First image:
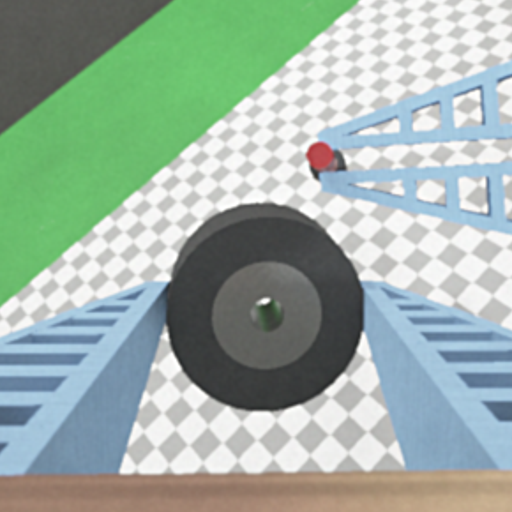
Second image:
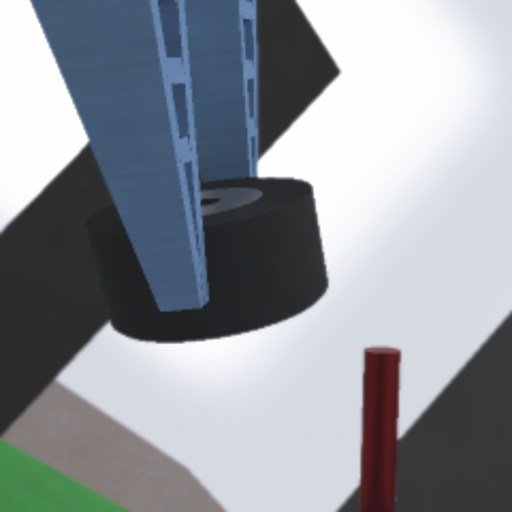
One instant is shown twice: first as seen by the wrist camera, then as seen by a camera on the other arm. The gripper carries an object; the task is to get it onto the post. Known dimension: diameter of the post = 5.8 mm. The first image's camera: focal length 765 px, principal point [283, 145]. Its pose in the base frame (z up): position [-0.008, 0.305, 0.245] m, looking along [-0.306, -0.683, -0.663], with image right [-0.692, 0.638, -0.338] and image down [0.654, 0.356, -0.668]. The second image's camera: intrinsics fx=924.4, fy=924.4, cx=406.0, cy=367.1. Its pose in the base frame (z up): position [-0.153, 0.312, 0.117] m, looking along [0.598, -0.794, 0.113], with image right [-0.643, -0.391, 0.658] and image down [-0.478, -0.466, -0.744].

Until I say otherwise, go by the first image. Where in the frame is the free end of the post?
[319, 154]

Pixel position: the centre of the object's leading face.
[259, 289]

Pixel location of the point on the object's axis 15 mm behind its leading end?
[266, 311]

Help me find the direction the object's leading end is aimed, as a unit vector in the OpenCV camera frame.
[-0.11, -0.09, 0.99]

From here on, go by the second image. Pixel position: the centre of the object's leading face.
[222, 303]

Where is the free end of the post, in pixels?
[382, 350]

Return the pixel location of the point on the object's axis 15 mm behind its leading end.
[204, 217]

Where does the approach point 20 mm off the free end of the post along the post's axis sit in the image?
[386, 221]

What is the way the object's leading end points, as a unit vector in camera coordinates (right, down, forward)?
[0.12, 0.91, 0.39]

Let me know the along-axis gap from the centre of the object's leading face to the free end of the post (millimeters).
4.5 mm

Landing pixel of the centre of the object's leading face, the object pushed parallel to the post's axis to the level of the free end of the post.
[222, 330]

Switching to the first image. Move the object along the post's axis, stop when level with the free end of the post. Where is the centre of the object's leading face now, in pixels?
[262, 286]

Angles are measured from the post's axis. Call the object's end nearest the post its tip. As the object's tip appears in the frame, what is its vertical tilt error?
Tip tilted up

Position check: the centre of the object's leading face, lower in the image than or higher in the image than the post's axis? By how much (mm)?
lower, 28.0 mm

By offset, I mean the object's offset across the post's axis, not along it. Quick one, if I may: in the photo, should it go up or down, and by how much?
Up, 28.0 mm

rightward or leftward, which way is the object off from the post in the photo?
leftward

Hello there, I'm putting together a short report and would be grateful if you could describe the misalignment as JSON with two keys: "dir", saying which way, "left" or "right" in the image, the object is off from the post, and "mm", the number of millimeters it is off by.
{"dir": "left", "mm": 12.2}

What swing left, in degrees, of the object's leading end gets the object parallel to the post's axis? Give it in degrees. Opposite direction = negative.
-11

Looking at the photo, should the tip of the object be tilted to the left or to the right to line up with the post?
To the right.

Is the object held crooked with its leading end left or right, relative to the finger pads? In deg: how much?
left, 5°

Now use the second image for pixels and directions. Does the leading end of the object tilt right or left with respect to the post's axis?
right

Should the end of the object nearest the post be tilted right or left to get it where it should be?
left

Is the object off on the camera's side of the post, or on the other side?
the other side

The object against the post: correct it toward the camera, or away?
toward the camera
